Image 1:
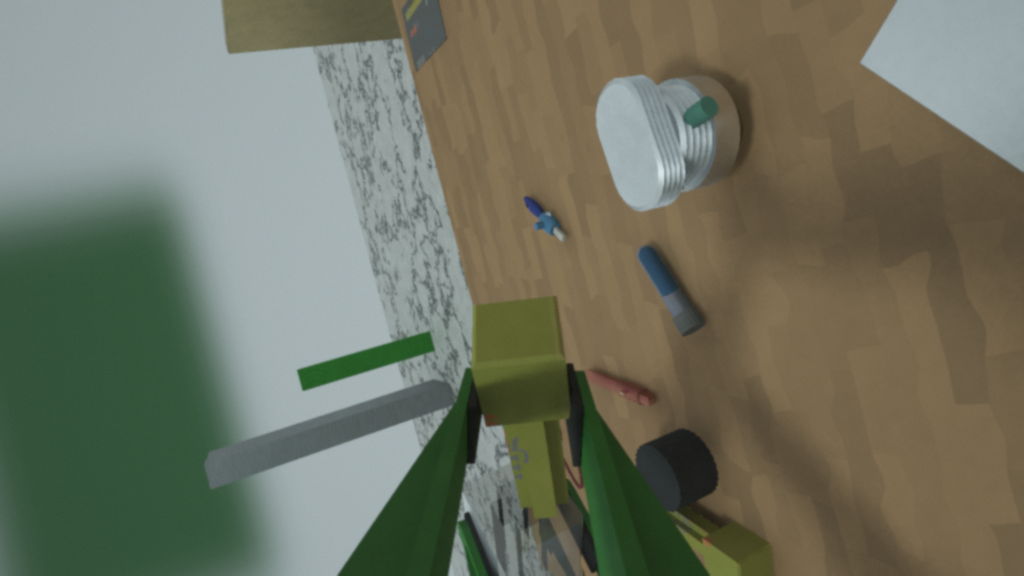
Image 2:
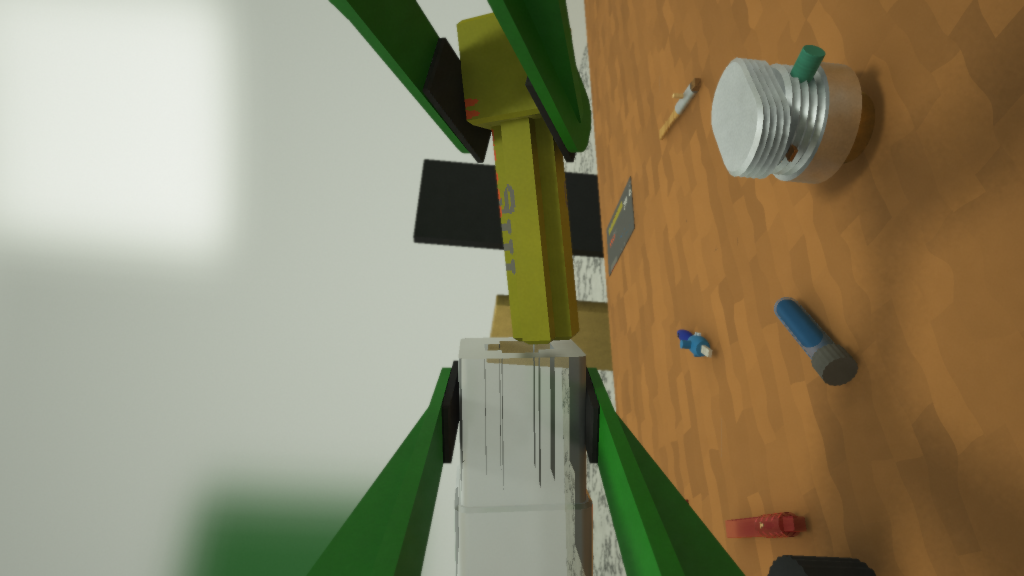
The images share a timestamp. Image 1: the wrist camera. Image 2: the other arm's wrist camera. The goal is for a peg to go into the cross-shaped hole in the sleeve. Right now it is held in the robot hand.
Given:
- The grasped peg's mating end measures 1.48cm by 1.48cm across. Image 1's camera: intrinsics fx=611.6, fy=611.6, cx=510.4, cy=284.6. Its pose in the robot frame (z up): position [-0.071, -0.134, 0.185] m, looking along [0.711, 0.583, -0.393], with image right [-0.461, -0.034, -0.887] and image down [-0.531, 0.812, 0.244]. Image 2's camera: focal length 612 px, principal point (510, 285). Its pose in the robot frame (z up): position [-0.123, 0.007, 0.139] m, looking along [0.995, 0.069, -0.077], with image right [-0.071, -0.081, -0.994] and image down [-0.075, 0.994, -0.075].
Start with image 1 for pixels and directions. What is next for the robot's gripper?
Tilt the peg's tail end 4° right and 3° to the far side, pivoting on its leading end. Turn it 25° counterclockwise, as seen from its tail end. Move the peg 7.4 mm left. Then push it straight in.
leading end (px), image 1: (544, 497)
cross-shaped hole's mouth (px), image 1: (520, 502)
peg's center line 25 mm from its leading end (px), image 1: (536, 451)
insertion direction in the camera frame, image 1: [0.05, 0.79, 0.62]
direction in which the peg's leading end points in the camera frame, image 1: [0.12, 0.75, 0.65]
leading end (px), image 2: (546, 338)
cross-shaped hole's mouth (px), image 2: (518, 346)
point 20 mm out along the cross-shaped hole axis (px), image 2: (517, 266)
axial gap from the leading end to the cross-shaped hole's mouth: 2.4 mm
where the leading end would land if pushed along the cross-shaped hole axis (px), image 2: (546, 348)
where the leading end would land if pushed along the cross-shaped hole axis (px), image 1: (544, 501)
